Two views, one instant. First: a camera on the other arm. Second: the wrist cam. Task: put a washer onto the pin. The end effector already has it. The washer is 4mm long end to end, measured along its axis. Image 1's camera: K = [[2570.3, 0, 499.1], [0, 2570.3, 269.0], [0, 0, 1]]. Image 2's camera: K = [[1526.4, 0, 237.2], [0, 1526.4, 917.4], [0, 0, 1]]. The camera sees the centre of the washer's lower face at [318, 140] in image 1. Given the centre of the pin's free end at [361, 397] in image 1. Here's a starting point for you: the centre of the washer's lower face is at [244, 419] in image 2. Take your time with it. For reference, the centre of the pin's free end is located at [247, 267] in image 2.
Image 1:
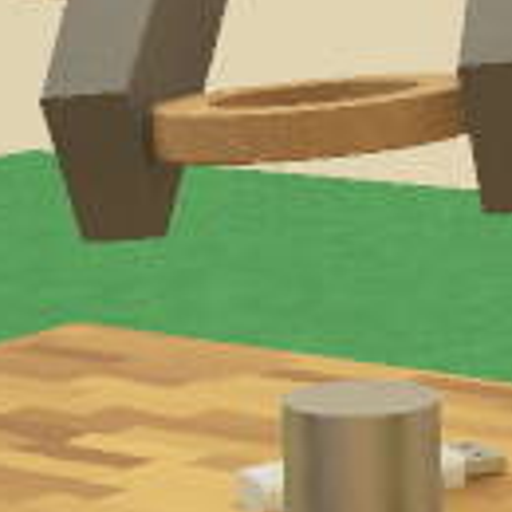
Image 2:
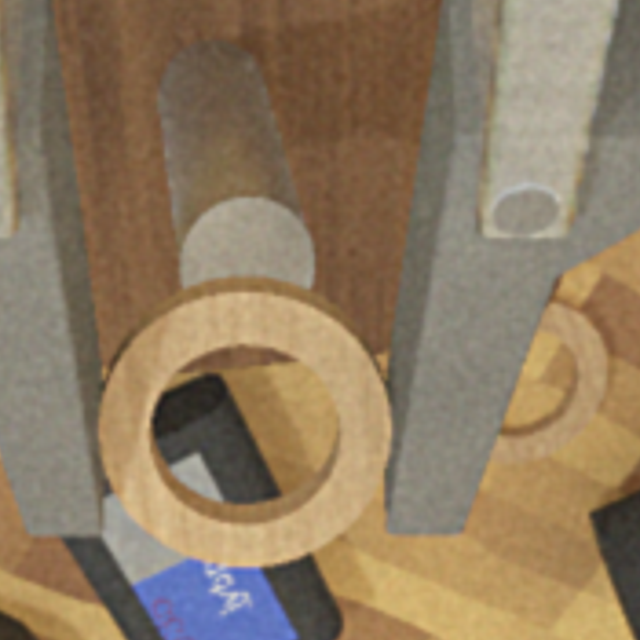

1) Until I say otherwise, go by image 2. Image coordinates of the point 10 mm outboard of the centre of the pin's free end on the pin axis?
[255, 305]
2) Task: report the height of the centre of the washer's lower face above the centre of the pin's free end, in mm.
24
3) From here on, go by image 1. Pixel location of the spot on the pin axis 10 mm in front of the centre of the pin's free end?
[358, 288]
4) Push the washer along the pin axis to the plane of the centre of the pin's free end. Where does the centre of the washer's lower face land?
[325, 410]
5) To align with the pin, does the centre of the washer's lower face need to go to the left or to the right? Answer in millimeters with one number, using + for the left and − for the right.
-3
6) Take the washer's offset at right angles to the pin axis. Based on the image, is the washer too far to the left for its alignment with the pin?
Yes
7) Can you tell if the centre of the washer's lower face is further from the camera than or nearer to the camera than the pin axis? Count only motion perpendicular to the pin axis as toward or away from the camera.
Nearer
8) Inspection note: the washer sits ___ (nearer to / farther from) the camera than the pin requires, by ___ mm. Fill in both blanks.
Nearer to, 5 mm
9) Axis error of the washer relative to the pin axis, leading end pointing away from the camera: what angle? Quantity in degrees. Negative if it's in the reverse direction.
-1
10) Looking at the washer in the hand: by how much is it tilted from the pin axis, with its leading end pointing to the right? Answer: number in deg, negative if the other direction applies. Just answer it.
4
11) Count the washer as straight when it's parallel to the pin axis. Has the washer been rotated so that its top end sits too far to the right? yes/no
no
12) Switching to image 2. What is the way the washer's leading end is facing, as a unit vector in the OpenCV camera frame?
[0.00, -0.69, 0.72]
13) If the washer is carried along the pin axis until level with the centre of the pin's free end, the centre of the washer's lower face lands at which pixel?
[227, 317]
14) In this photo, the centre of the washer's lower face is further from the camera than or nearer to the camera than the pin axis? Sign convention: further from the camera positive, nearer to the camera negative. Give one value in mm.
5
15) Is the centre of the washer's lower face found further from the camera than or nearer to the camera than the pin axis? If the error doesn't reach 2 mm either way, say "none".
Further
